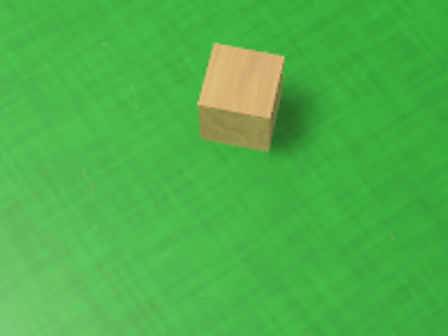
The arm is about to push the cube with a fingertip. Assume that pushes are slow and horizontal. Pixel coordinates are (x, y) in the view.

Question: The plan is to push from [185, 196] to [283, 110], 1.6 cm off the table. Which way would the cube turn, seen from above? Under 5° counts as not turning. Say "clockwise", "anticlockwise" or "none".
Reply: anticlockwise
